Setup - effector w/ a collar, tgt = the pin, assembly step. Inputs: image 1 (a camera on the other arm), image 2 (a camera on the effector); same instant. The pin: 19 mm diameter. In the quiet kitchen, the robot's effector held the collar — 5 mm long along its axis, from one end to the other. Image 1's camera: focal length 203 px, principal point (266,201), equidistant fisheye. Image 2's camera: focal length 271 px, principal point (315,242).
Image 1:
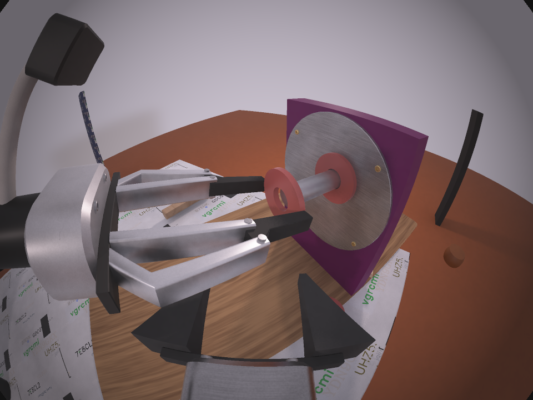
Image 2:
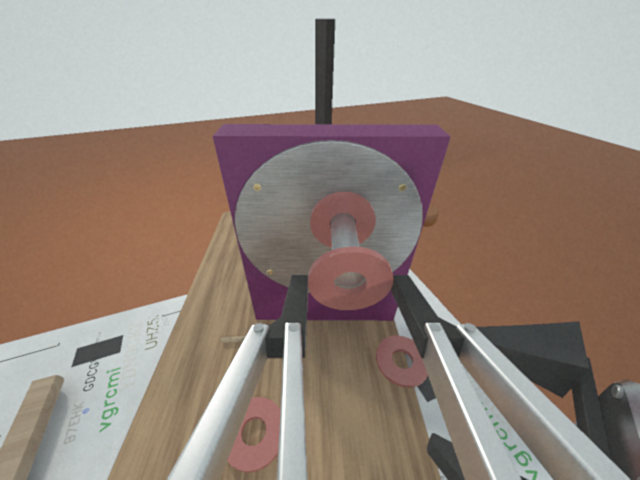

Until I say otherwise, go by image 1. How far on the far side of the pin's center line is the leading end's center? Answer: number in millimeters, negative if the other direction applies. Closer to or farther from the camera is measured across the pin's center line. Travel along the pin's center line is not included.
0
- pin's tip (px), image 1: (286,197)
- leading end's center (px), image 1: (285,197)
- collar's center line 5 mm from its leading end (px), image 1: (280,199)
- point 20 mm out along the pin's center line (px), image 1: (265,205)
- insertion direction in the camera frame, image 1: [0.85, -0.32, 0.41]
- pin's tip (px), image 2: (349,276)
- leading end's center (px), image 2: (349,277)
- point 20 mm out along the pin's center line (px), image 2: (352,302)
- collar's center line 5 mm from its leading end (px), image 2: (350,283)
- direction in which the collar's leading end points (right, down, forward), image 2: [0.01, -0.63, 0.77]
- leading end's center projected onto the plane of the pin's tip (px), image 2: (349,276)
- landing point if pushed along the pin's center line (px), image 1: (286,197)
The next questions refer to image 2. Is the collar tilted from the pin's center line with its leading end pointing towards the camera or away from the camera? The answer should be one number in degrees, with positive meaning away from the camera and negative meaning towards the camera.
0
